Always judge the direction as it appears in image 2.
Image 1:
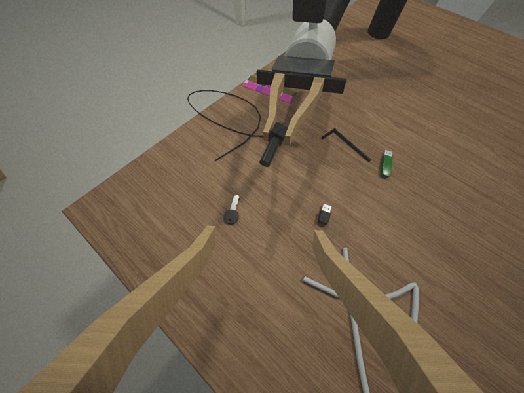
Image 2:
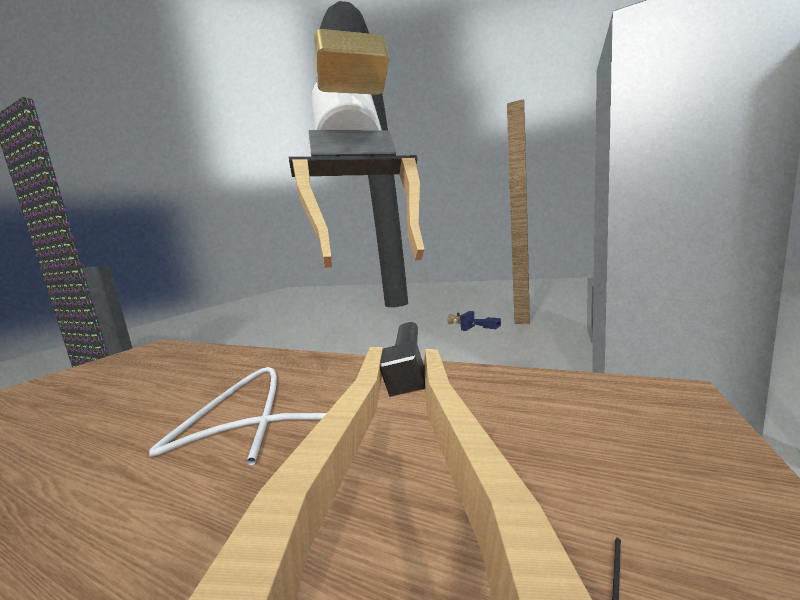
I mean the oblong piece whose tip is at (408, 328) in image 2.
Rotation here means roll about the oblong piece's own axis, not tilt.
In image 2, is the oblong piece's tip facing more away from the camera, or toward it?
Away
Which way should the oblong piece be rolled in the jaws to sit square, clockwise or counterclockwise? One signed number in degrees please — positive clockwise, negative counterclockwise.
18.5
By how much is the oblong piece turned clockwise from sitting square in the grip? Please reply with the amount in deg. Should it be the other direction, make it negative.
-18.5
